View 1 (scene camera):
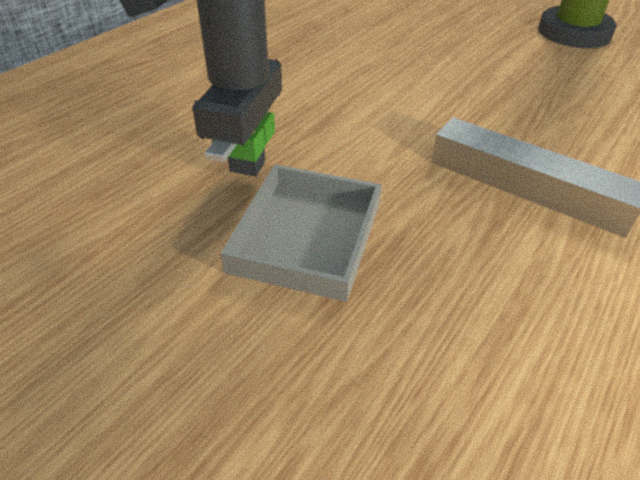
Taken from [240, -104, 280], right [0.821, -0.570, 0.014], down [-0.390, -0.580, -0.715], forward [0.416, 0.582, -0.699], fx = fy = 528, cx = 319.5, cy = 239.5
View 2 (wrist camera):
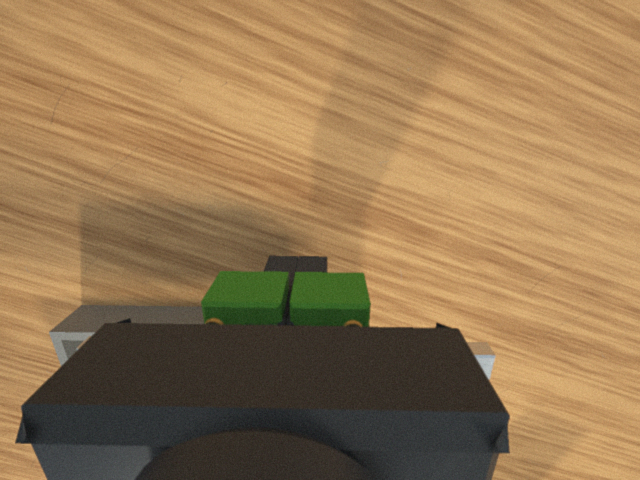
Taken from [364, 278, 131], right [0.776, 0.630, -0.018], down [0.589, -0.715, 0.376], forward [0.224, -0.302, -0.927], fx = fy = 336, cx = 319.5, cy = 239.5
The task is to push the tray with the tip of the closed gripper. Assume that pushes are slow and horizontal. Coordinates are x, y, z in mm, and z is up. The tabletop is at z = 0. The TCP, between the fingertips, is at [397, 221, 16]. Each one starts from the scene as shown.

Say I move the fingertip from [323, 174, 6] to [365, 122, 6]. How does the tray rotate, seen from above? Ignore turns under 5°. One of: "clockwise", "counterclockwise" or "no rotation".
counterclockwise

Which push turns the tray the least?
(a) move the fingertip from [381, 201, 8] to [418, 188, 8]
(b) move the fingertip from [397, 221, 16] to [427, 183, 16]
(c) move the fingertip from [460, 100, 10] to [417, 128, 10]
(c)

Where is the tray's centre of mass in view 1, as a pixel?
[307, 230]
